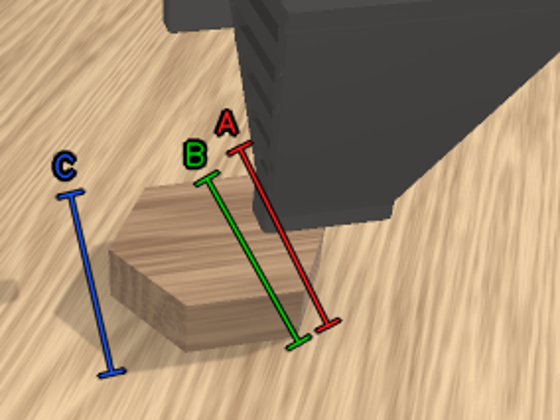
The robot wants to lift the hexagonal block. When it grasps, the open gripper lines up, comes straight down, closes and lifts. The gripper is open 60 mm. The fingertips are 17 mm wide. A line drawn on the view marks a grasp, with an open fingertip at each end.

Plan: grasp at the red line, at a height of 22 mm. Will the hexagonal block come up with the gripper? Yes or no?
No
